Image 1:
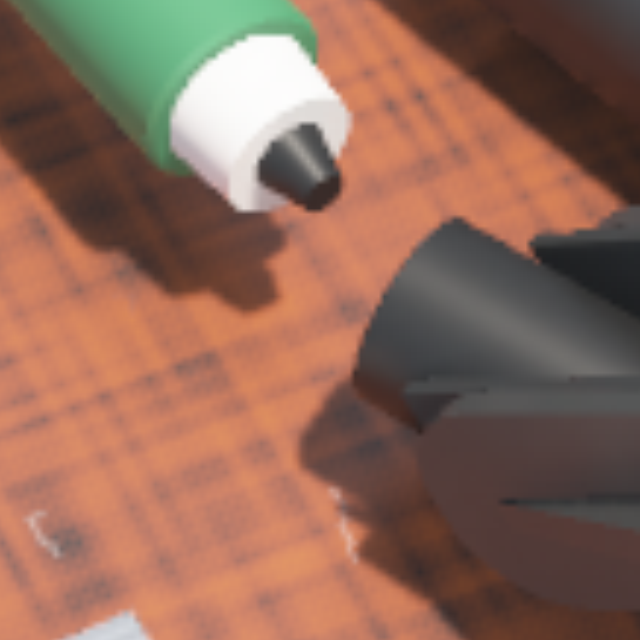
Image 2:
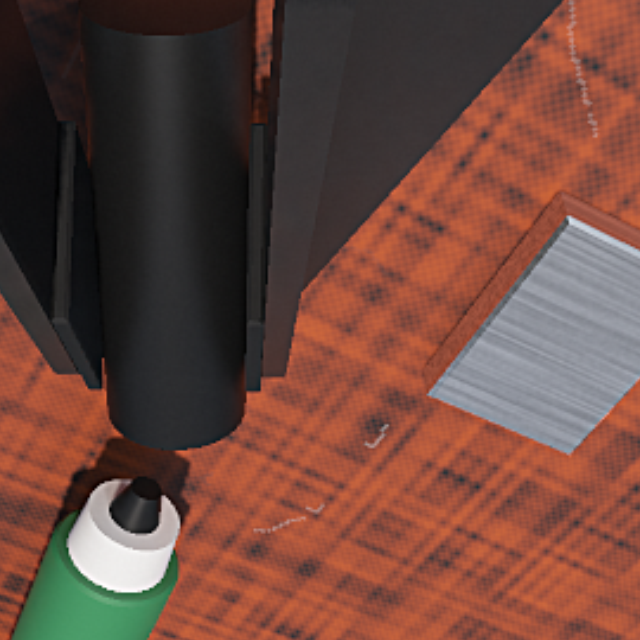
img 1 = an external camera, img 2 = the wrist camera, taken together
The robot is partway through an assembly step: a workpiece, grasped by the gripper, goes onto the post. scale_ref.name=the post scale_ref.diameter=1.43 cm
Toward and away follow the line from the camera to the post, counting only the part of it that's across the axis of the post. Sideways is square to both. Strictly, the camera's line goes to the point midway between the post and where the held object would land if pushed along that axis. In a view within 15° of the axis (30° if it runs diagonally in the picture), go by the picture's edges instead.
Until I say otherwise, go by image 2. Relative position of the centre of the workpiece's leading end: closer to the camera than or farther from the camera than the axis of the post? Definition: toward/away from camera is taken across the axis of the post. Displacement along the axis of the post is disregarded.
farther
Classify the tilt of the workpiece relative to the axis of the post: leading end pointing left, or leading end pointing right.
right
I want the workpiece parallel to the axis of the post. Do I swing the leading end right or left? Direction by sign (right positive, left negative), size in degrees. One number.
-20
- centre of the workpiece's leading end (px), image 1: (408,306)
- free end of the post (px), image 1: (324,193)
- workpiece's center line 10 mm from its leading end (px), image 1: (509,365)
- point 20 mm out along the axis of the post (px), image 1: (466,348)
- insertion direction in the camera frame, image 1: [-0.53, -0.60, 0.60]
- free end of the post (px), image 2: (146,488)
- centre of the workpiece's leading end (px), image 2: (176,408)
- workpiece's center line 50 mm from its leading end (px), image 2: (165,15)
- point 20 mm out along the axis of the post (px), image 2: (196,377)
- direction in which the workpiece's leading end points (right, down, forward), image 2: [-0.01, 0.74, 0.67]
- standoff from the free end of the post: 12.1 mm
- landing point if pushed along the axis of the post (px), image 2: (147,473)
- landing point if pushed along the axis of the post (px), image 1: (324,214)
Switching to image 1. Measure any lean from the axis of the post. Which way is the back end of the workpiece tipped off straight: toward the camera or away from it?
The back end is tipped away from the camera.
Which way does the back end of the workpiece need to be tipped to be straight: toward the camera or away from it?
The back end needs to be tipped toward the camera.
